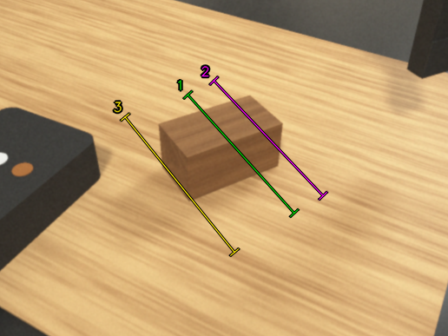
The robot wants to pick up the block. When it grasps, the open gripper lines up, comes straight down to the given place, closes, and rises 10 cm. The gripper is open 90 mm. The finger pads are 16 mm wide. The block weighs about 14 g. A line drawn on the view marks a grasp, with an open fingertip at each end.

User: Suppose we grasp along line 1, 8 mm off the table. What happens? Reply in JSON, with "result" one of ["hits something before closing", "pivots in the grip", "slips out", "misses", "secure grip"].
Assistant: {"result": "secure grip"}
